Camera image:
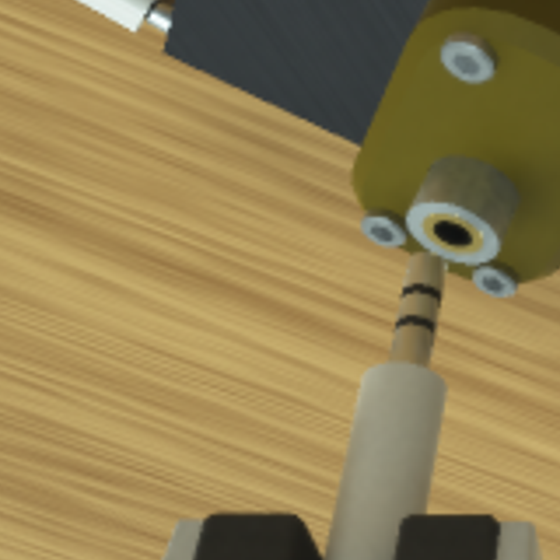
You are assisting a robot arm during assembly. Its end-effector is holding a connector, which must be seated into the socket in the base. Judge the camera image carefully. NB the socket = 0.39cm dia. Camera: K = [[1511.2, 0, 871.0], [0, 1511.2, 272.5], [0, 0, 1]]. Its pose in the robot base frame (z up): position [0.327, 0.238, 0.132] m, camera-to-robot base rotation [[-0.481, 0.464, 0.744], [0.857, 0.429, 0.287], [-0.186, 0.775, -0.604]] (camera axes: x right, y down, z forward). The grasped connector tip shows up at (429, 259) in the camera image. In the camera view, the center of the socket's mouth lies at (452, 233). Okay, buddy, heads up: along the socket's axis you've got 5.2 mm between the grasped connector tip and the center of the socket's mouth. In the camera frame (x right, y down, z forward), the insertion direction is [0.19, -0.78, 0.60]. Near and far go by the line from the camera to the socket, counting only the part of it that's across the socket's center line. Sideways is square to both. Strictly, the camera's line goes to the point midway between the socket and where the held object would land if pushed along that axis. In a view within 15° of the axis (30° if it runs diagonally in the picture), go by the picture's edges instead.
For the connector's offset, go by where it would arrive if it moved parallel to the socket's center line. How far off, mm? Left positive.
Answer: 1.0 mm
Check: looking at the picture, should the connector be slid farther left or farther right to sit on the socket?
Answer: Farther right
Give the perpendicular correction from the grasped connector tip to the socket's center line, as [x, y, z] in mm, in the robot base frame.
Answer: [2.2, 1.1, 0.0]
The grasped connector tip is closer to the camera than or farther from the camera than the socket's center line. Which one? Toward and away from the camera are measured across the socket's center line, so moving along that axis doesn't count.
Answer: Closer
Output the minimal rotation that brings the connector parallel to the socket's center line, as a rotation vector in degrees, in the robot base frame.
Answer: [11, 6, 0]
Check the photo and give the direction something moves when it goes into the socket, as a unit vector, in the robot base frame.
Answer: [0.00, 0.00, -1.00]
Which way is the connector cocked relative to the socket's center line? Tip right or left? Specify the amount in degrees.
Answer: 11.0° left
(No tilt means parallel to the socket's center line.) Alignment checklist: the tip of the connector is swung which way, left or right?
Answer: left
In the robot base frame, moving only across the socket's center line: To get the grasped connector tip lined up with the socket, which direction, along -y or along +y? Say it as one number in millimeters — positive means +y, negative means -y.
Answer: 1.1
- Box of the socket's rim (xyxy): [433, 220, 472, 246]
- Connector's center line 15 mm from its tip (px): (402, 395)
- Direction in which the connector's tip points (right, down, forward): [-0.03, -0.79, 0.61]
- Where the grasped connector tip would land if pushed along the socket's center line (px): (448, 217)
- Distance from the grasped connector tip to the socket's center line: 2.5 mm
